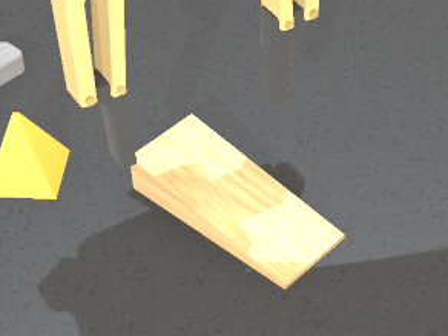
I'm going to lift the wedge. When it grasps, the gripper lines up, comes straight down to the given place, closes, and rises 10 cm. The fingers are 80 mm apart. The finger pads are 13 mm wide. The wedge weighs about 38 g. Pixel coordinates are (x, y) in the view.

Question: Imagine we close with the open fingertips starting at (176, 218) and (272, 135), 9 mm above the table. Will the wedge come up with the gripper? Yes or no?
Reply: Yes
